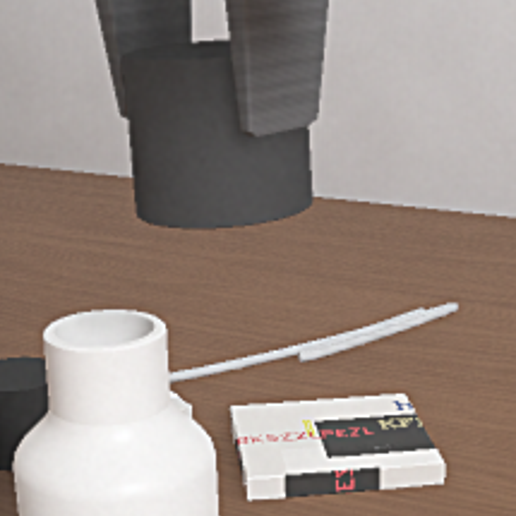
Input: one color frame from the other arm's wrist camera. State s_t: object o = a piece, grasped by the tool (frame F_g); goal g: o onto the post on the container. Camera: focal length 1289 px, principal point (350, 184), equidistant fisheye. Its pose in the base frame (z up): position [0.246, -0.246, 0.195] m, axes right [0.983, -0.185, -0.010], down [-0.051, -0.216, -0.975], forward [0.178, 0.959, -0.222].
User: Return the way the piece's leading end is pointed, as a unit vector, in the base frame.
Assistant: [0.04, -0.02, -1.00]

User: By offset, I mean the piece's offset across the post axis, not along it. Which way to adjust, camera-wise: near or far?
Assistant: Far.

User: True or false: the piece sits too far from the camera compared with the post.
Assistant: False

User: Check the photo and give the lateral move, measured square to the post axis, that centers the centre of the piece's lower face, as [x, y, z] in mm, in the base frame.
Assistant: [-25.4, 34.6, 0.0]

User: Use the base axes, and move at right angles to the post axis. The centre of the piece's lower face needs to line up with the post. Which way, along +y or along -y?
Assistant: +y

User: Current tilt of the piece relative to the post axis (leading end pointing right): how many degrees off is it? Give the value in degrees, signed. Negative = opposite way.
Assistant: +2.3

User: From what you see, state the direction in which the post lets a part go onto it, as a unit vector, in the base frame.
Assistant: [0.00, 0.00, -1.00]
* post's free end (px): (104, 328)
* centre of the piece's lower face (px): (224, 207)
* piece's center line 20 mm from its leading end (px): (217, 105)
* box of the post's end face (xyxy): [45, 309, 162, 348]
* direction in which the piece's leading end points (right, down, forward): [0.05, 0.98, 0.21]
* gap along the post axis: 35 mm
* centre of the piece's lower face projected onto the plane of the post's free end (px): (231, 376)
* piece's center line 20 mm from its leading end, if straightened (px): (221, 105)
